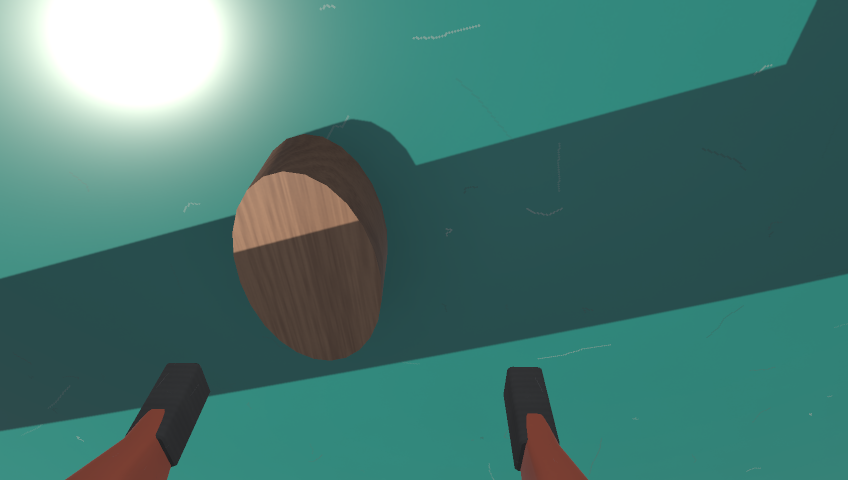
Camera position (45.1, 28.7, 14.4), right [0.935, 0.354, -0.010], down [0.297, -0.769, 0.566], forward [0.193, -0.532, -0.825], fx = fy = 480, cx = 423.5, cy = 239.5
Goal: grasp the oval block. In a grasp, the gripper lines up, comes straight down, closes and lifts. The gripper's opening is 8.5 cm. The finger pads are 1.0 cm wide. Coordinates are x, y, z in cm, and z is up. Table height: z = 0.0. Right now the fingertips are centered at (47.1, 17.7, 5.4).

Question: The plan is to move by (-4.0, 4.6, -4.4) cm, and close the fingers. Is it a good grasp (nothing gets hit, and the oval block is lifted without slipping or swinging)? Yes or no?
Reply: No
